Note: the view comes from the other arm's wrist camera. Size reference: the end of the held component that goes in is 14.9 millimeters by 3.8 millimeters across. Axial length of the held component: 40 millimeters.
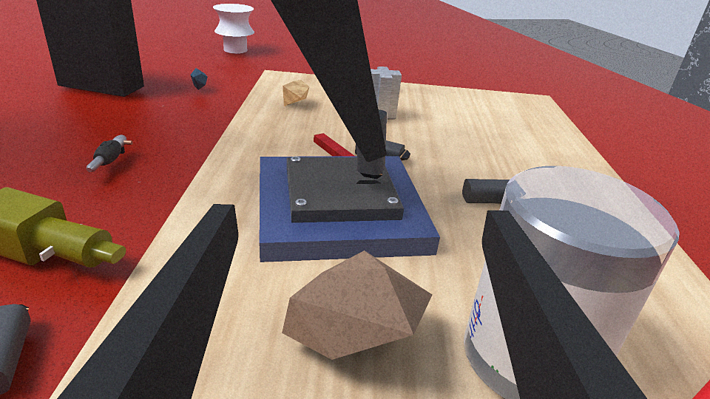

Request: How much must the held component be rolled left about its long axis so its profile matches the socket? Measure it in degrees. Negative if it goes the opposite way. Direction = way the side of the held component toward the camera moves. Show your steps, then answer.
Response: Across its tip, its midline runs from [364, 175] to [377, 178]
Matched to the socket, that would run from [364, 177] to [377, 176]
So it's rolled about 29° left
Answer: -29
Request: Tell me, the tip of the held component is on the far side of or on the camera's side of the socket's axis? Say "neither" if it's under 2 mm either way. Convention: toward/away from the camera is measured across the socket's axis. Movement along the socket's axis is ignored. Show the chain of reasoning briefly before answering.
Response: Tip at [370, 177], socket at [368, 182]
Gap along the axis ≈ 7.3 mm
Pushed straight in, it lands at [369, 187]
Its miss has a component of 5.4 px towards the camera
Scale that way ≈ 0.83 px/mm
Offset = 5.4 / 0.83 = 6.5 mm
Answer: camera's side
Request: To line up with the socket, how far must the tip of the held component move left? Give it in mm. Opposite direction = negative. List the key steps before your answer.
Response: Tip at [370, 177], socket at [368, 182]
Gap along the axis ≈ 7.3 mm
Pushed straight in, it lands at [369, 187]
Its miss has a component of 2.1 px right
Scale that way ≈ 1.66 px/mm
Offset = 2.1 / 1.66 = 1.3 mm
Answer: 1.3
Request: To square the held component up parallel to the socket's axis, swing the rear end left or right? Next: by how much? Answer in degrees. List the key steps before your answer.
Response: Tip at [370, 177]
10 mm back along its center line: [371, 162]
If it were straight, that would be at [372, 162]
The difference has a component of 1.4 px left
At about 1.73 px/mm, that's 1.4 / 1.73 = 0.8 mm
Its rear end leans asin(0.8 / 10) = 5° that way, so its tip points right
Answer: right, 5 deg
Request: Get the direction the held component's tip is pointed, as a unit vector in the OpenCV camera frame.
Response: [0.00, 0.83, 0.55]
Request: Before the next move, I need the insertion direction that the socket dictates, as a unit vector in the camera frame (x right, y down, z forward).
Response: [-0.08, 0.85, 0.53]
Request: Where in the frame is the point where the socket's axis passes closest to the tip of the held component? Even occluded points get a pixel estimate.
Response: [369, 171]
